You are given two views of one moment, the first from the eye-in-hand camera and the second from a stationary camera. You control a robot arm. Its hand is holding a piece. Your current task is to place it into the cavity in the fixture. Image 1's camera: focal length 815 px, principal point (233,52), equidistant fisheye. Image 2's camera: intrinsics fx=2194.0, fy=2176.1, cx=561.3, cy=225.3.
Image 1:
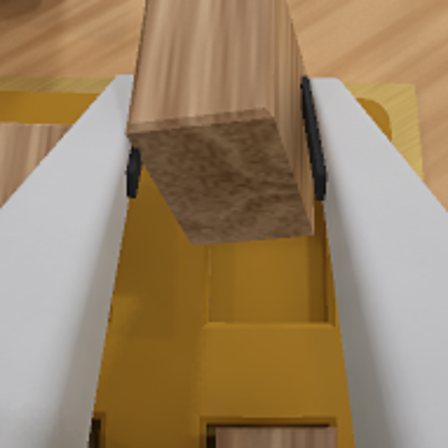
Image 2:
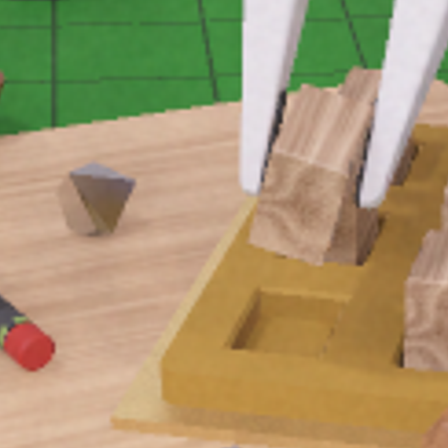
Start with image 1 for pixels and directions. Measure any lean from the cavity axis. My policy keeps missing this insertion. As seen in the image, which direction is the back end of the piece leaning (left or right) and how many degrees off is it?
Left, 17 degrees

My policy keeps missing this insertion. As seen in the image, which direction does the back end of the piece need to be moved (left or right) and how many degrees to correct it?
Right, 17 degrees

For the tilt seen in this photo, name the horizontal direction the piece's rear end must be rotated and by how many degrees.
Right, 17°

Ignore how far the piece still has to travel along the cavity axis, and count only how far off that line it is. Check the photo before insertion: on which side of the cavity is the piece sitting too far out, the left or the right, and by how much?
The left, 4.7 mm

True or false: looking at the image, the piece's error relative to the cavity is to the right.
False

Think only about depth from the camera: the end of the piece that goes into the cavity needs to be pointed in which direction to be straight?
Away from the camera

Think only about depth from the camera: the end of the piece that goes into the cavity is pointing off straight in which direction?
Toward the camera

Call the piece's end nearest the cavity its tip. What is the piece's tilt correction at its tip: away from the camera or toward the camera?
The tip needs 11° away from the camera.

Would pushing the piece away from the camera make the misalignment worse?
Yes

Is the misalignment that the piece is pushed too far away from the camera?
Yes
